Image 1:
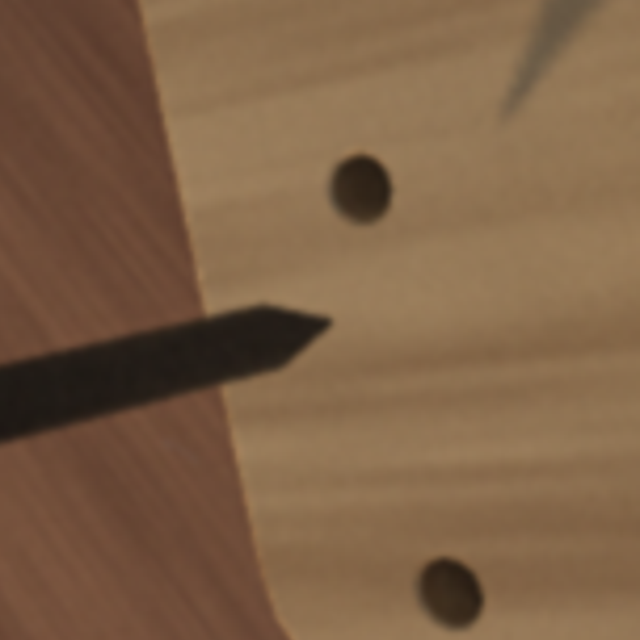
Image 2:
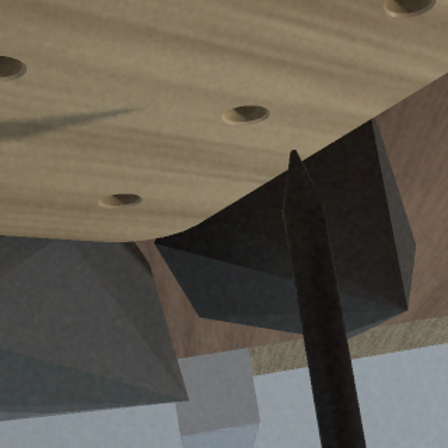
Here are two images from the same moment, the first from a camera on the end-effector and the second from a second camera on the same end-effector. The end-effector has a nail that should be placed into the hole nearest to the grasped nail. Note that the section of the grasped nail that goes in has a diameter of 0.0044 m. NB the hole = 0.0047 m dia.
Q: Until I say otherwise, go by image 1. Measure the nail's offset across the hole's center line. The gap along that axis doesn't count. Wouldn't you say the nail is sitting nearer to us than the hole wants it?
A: Yes
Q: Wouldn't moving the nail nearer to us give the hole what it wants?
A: No
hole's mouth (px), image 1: (359, 187)
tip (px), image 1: (328, 322)
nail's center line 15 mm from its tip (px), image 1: (182, 358)
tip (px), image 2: (293, 151)
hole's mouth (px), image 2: (246, 115)
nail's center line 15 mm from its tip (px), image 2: (316, 283)
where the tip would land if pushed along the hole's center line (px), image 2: (281, 84)
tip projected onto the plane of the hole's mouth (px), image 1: (399, 303)
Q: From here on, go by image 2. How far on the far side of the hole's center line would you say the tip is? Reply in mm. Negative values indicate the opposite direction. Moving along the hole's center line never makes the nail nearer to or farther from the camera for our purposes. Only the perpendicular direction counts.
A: -7
